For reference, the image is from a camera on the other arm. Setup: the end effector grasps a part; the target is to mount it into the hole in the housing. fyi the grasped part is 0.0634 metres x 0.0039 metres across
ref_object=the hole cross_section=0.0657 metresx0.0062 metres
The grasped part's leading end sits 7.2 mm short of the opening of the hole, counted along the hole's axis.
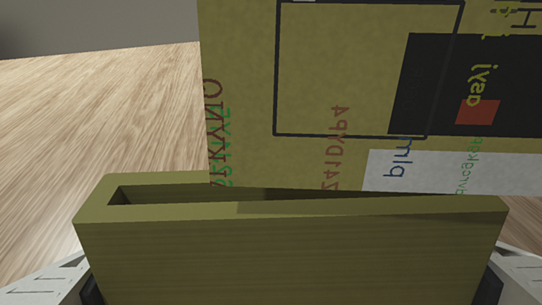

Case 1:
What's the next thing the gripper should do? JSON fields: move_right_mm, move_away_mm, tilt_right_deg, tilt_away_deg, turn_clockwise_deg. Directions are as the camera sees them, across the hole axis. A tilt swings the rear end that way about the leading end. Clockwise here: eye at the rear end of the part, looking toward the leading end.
{"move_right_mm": -21.9, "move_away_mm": 4.1, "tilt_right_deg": -3, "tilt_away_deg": -1, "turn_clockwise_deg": -2}
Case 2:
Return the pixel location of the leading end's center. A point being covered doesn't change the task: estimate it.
[419, 185]
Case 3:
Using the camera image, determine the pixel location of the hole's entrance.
[283, 189]
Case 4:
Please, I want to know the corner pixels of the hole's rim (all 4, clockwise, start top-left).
[118, 185], [451, 174], [469, 194], [106, 205]
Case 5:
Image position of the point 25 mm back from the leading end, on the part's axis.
[471, 9]
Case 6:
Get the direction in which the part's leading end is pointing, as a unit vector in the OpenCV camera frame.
[-0.01, 0.87, 0.49]
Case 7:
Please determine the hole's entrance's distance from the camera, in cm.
6.5 cm
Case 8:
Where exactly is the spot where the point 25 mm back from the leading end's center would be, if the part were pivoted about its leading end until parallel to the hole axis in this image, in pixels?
[460, 10]
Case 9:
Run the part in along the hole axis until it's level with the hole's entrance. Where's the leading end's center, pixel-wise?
[411, 222]
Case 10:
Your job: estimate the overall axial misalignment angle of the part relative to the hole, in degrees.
3°
